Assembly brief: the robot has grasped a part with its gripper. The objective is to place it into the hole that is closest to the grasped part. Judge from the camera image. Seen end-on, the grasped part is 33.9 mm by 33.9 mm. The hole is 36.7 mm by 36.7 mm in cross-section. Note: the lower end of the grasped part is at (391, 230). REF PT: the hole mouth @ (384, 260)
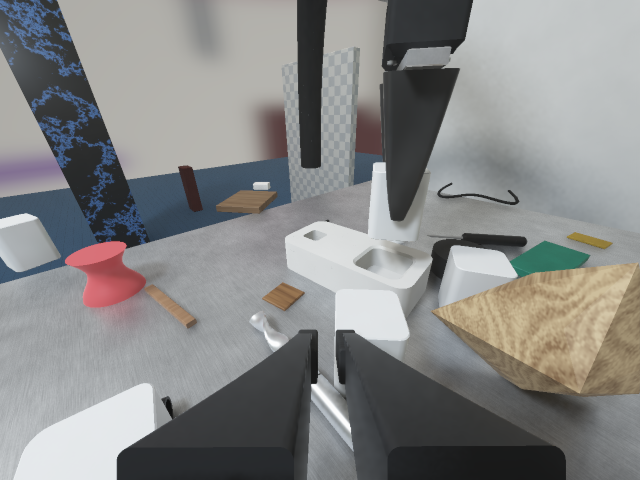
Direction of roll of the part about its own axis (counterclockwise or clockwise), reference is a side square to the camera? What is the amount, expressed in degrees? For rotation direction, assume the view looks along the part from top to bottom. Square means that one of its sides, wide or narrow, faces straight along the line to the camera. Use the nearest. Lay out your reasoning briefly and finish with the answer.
Across its bottom, its midline runs from (368, 229) to (414, 231)
Square to the camera, that would run from (369, 227) to (414, 233)
So it's rolled about 7° counterclockwise
Answer: 7 degrees counterclockwise

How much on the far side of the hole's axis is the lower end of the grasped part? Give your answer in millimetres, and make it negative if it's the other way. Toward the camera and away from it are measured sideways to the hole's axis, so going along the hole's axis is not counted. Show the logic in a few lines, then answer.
Bottom at (391, 230), hole at (384, 260)
Gap along the axis ≈ 26.2 mm
Pushed straight in, it lands at (387, 260)
Its miss has a component of 0.5 px away from the camera
Scale that way ≈ 0.66 px/mm
Offset = 0.5 / 0.66 = 0.8 mm
Answer: 0.8

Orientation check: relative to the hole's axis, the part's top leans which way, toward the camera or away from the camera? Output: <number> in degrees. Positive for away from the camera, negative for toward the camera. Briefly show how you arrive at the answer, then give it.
If it were straight, the part would be seen about 66° from end-on
It's seen about 66° from end-on
Its top leans 66 - 66 = 0°
Answer: 0

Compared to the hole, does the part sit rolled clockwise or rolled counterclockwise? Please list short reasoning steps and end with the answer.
Across its bottom, its midline runs from (368, 229) to (414, 231)
Matched to the hole, that would run from (371, 224) to (413, 236)
So it's rolled about 29° counterclockwise
Answer: Counterclockwise
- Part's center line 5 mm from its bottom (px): (392, 224)
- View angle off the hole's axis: 59 degrees
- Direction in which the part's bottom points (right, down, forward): [0.02, 0.89, 0.46]
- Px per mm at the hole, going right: 1.3
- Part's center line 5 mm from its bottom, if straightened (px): (392, 224)
